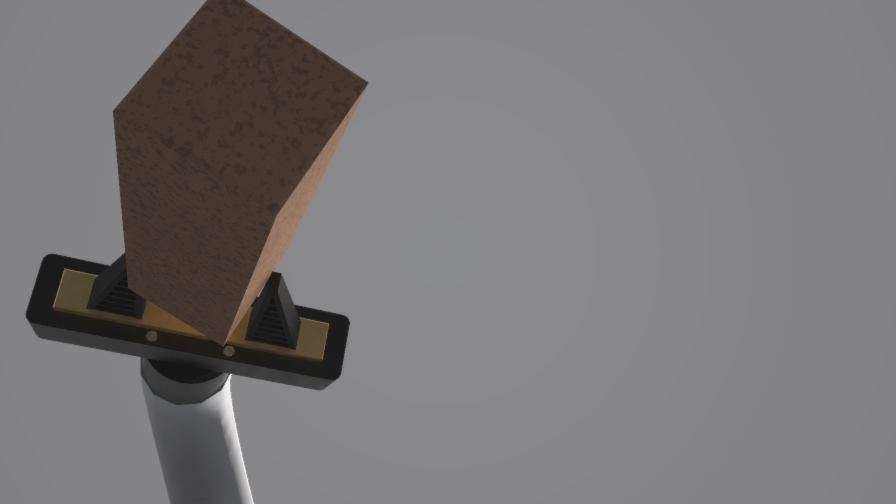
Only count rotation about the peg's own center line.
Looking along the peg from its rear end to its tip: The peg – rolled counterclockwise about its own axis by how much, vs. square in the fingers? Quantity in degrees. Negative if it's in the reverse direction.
21
